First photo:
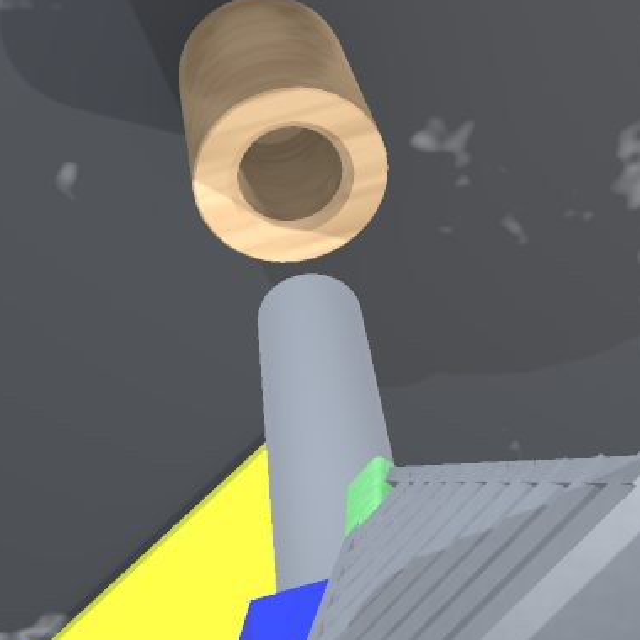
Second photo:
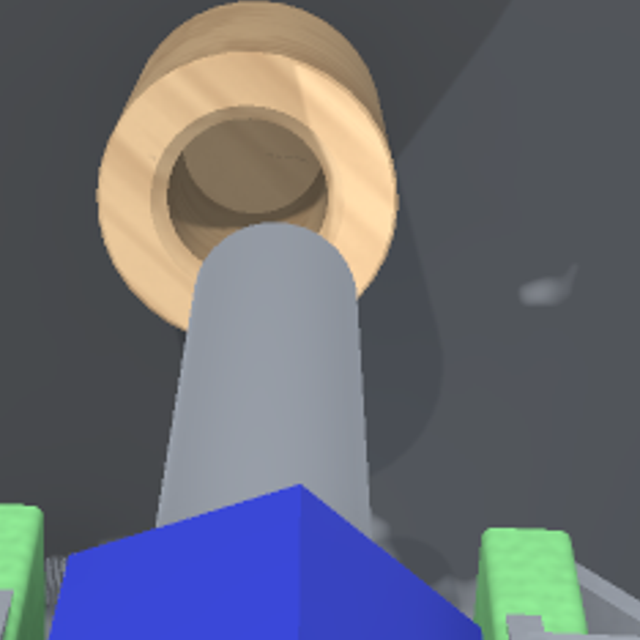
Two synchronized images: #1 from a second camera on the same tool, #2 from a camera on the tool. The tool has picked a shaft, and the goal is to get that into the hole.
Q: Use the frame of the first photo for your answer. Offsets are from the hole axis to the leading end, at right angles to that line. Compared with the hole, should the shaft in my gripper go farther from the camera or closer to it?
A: It should go closer to the camera.
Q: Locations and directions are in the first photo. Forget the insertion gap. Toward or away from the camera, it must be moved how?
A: Toward the camera
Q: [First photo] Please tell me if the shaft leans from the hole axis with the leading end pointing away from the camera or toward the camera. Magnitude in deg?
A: Away, 4°
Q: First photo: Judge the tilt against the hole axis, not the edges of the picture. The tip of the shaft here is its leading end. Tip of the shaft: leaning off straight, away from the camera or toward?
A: Away
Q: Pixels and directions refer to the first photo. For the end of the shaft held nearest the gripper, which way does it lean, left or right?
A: left
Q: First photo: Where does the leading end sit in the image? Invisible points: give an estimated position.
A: [309, 319]
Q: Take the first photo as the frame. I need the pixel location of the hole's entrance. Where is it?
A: [291, 179]
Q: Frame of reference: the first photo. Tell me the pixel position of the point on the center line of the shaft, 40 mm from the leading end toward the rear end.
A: [336, 511]
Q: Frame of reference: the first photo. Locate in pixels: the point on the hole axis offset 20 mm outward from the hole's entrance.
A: [309, 243]
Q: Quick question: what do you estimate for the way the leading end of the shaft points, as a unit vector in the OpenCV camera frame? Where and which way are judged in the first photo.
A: [-0.09, -0.49, 0.87]
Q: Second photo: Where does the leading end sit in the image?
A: [275, 300]
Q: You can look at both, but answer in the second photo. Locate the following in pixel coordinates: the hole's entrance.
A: [247, 200]
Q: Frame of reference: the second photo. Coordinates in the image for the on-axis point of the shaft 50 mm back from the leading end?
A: [260, 590]
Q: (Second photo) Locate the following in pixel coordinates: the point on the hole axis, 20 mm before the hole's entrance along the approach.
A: [241, 248]
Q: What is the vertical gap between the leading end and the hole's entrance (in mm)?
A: 35.8 mm
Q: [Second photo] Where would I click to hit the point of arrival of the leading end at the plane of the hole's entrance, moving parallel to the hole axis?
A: [279, 205]
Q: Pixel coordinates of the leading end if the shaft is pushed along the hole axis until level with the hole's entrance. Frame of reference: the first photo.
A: [277, 194]
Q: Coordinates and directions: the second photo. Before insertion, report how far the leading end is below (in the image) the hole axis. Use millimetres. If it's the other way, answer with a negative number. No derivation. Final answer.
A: 0.5
